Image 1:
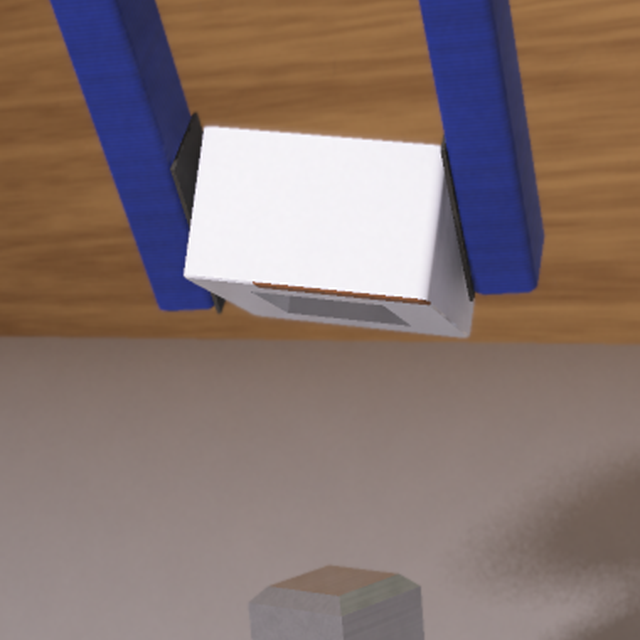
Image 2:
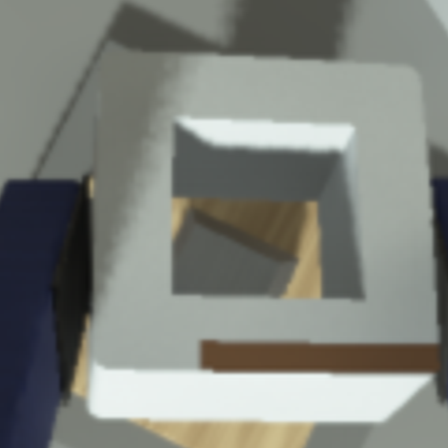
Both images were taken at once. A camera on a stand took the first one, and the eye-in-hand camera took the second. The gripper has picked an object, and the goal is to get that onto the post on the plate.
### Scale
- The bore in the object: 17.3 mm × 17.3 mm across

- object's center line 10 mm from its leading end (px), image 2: (253, 241)
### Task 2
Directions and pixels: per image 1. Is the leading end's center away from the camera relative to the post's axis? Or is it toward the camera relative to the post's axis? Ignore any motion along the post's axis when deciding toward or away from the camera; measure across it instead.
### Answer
toward
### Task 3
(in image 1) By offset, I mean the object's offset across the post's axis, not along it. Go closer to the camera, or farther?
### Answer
Farther.
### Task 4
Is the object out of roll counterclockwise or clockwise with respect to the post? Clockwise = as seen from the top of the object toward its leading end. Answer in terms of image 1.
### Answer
counterclockwise
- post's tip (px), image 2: (217, 285)
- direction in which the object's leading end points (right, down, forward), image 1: [-0.13, 0.99, -0.02]
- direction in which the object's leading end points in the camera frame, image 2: [-0.14, 0.40, 0.91]
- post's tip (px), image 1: (333, 579)
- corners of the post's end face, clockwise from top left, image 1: (267, 586), (329, 565), (399, 573), (338, 596)
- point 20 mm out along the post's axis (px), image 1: (322, 433)
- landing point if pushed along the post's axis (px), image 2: (242, 297)
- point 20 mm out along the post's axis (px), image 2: (213, 273)
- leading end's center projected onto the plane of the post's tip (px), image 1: (354, 582)
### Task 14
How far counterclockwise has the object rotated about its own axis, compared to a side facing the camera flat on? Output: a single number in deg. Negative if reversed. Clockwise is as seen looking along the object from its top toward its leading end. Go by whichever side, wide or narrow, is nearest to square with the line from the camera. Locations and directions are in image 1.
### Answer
-15
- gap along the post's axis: 36.5 mm
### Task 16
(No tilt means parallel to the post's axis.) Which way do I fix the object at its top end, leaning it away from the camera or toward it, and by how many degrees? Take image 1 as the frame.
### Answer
Toward the camera, 12°
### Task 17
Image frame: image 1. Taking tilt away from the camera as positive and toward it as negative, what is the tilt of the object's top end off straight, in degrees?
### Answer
+12°
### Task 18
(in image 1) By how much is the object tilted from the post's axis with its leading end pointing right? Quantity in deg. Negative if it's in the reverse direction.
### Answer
-12
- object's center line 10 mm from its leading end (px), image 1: (343, 233)
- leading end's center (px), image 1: (333, 309)
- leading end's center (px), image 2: (239, 275)
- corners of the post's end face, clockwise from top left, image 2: (196, 223), (280, 263), (239, 348), (154, 307)
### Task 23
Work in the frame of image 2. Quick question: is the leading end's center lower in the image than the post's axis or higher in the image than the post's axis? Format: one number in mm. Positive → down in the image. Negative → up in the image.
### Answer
+1.6
